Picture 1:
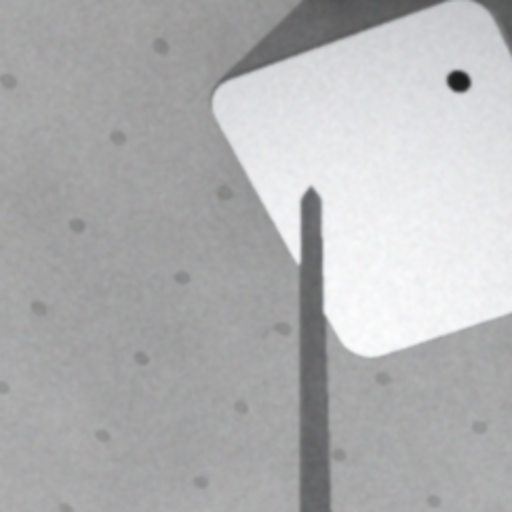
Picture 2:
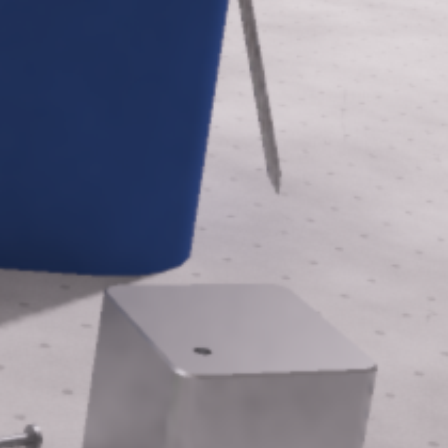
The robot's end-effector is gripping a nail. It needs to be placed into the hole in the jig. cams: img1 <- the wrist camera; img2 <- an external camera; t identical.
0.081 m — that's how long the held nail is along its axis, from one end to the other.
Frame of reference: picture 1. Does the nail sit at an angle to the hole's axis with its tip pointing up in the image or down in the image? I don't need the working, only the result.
Up
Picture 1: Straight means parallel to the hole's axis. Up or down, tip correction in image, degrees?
Down 3.7°
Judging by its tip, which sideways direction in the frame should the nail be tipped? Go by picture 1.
Right
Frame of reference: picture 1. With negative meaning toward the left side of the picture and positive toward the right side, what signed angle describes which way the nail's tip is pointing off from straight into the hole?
-18.0°
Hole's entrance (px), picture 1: (458,81)
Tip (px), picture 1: (310,185)
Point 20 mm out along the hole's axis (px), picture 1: (412,152)
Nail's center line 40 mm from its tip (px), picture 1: (314,428)
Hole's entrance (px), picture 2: (202,351)
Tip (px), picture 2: (278,194)
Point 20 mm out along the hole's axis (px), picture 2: (220,233)
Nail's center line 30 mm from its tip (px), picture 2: (246,8)
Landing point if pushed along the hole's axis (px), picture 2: (251,356)
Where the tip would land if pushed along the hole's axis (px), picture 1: (389,82)
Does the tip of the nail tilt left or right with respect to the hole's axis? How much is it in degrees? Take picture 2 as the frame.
Right, 18.3 degrees
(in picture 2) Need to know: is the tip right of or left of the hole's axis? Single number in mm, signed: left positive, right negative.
-8.0
